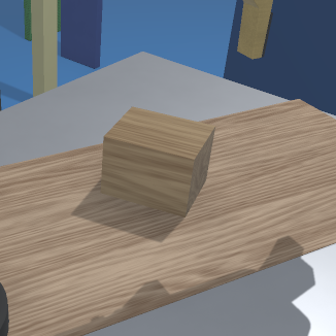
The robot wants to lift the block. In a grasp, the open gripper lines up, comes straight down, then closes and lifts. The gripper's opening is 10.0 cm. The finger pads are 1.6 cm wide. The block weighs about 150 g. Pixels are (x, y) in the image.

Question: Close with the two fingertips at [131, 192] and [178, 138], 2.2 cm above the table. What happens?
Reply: It's held firmly, and lifts cleanly.
